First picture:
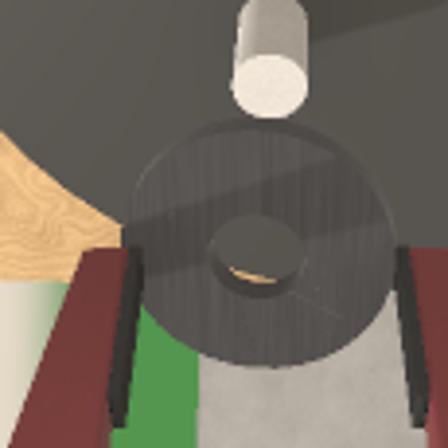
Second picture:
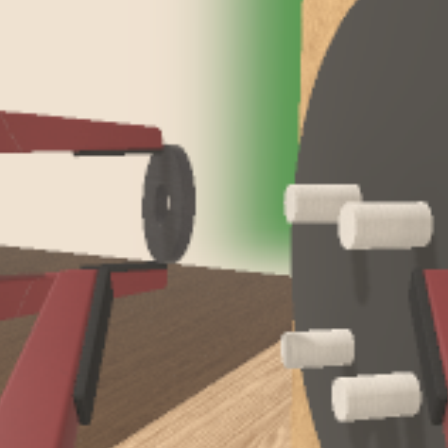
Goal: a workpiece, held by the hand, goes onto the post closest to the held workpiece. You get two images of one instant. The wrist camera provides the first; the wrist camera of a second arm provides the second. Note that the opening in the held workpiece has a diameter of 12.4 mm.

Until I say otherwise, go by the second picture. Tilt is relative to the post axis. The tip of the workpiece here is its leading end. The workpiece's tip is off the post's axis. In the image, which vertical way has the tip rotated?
Down
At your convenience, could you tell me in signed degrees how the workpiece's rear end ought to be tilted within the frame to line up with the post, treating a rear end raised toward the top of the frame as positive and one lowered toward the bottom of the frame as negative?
-3.2°
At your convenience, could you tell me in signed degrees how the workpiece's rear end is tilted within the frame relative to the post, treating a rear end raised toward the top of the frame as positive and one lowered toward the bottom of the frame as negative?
+3.2°
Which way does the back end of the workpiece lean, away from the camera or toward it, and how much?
Toward the camera, 10.0 degrees.
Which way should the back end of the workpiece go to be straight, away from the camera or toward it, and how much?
Away from the camera, 10.0 degrees.
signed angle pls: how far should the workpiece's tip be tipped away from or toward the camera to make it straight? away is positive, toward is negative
-10.0°
